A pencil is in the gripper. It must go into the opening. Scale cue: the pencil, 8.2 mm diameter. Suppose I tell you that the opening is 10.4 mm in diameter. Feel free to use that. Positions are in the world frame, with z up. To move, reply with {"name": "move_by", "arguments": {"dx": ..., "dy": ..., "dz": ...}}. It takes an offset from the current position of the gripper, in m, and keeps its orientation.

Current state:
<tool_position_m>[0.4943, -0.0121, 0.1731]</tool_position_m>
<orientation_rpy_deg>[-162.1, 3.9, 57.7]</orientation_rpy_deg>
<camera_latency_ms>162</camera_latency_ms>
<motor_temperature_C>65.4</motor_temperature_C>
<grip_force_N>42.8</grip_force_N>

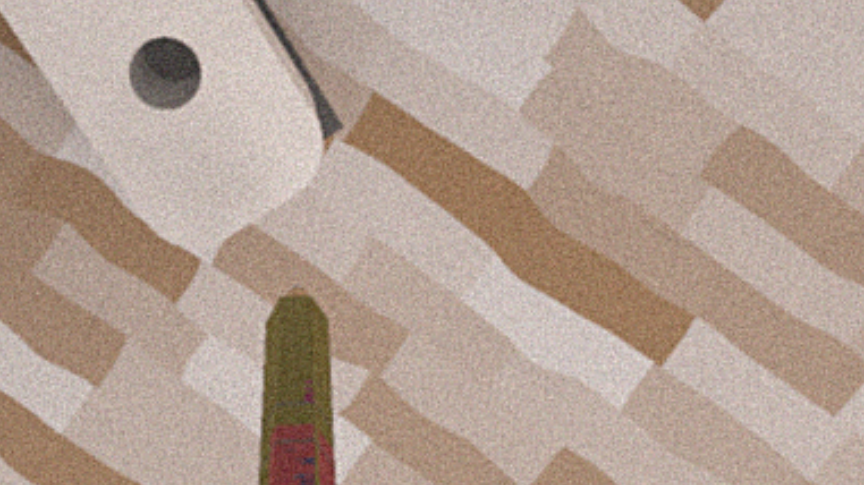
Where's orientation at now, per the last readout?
[-162.1, 3.9, 57.7]
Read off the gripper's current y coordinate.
-0.0121 m
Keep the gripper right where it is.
{"name": "move_by", "arguments": {"dx": 0.0000, "dy": 0.0000, "dz": 0.0000}}
